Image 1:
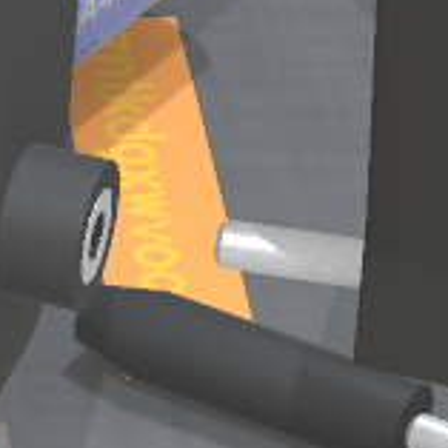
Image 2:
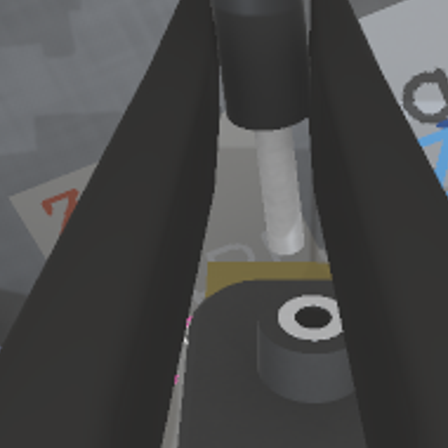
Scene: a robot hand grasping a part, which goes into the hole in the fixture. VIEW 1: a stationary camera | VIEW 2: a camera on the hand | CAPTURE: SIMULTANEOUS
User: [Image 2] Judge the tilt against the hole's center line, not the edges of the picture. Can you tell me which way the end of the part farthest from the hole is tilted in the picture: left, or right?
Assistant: Left
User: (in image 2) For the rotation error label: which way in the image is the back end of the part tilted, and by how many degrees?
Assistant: Left, 6°
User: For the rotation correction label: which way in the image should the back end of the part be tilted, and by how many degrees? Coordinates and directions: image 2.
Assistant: Right, 6°
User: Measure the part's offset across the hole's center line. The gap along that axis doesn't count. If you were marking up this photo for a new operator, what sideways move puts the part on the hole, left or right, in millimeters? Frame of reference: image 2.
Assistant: Right, 3.0 mm
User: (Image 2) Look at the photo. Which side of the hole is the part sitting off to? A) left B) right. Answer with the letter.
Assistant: A
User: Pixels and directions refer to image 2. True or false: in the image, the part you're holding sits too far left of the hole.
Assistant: True
